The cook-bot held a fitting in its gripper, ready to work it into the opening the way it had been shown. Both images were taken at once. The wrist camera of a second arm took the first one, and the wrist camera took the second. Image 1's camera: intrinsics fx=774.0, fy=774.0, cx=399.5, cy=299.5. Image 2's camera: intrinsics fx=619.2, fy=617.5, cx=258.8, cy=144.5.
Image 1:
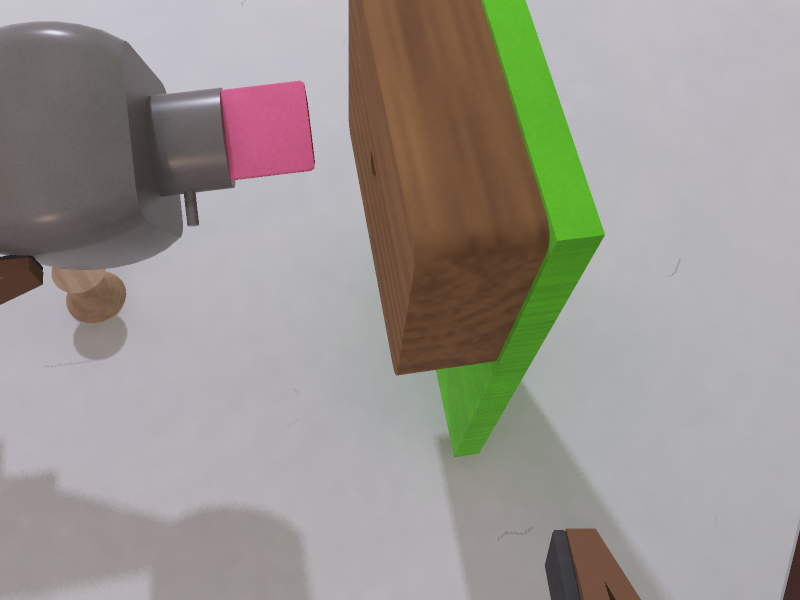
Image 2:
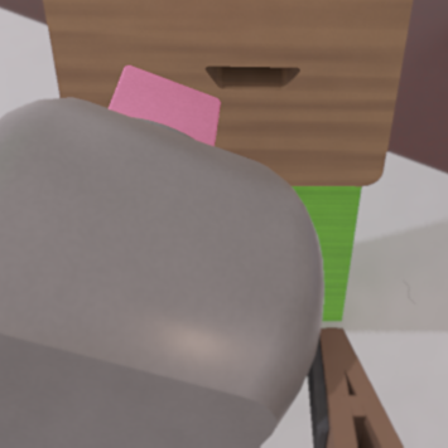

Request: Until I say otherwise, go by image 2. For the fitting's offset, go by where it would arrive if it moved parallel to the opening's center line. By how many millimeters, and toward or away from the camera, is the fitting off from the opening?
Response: 2.2 mm toward the camera.
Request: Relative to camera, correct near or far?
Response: Far
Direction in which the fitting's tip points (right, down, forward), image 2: [0.03, -0.63, 0.78]
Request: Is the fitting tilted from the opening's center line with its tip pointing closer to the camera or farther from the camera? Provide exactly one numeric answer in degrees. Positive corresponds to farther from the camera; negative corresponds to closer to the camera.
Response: -6
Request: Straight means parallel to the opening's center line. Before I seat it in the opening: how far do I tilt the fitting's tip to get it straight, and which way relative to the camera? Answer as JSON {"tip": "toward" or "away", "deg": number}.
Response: {"tip": "away", "deg": 6}
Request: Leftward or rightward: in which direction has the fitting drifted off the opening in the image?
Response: Leftward
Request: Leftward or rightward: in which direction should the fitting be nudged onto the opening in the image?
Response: Rightward
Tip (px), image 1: (310, 127)
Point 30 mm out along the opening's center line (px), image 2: (254, 137)
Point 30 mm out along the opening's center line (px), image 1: (264, 205)
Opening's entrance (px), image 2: (252, 78)
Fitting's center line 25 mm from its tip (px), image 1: (218, 138)
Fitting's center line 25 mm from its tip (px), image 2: (154, 155)
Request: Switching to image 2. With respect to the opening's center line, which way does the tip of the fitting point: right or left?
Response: Right
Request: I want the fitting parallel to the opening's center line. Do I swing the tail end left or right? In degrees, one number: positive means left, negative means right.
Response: -2
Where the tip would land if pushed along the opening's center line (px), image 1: (366, 122)
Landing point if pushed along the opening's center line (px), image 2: (176, 63)
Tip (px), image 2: (170, 91)
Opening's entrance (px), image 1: (377, 192)
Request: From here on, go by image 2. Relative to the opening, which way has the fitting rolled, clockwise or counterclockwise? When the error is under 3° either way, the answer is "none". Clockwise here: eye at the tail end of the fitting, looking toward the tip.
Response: Clockwise
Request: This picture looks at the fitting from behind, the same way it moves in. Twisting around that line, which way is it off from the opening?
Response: Clockwise.
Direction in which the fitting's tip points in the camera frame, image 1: [0.99, -0.12, 0.02]
